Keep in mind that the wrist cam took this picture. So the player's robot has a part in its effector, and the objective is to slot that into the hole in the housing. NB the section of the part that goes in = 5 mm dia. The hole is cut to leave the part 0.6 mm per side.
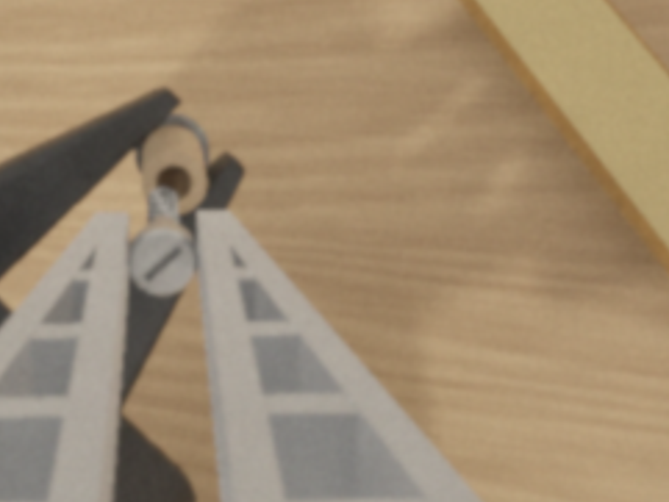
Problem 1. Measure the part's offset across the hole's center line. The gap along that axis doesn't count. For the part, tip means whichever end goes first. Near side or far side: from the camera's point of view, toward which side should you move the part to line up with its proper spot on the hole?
Near side

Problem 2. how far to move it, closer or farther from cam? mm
closer, 2.3 mm

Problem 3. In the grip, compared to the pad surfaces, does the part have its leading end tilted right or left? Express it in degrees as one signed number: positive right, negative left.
0
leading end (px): (162, 201)
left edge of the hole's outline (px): (154, 183)
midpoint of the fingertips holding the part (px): (162, 236)
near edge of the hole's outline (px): (173, 164)
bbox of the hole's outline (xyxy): [155, 164, 192, 201]
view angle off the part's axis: 16°
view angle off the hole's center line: 15°
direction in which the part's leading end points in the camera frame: [0.01, -0.32, 0.95]

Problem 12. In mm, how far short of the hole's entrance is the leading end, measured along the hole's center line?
Hard to tell from nearly end-on: about 0 to 17 mm. A side view would help.
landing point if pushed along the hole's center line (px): (162, 196)
